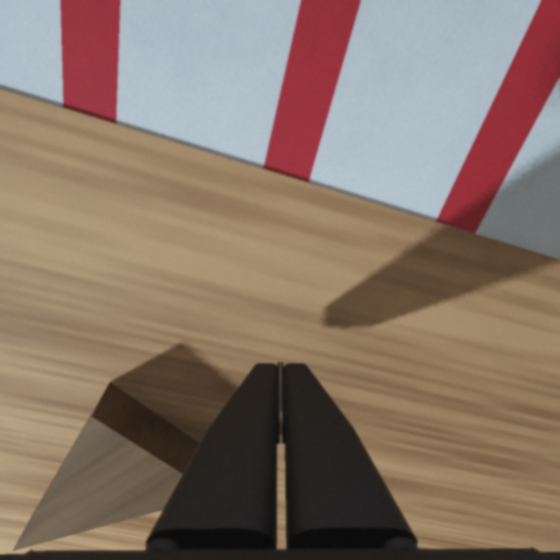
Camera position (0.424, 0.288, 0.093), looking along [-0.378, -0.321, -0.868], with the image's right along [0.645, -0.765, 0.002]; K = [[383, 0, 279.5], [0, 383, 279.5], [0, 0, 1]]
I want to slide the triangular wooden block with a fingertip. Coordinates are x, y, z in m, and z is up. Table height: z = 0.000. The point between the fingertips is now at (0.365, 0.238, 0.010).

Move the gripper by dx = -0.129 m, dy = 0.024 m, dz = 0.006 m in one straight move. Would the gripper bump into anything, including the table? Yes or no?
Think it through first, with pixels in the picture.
Path of the gripper's tip: (280, 371) to (13, 547)
Height above the table: 0.010 m to 0.016 m
After 0.043 m, a finger hits the triangular wooden block at (150, 454).
Answer: Yes

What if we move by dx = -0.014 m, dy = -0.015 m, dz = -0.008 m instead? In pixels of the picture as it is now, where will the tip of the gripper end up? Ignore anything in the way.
(286, 401)

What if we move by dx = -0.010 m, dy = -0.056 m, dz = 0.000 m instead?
(384, 464)
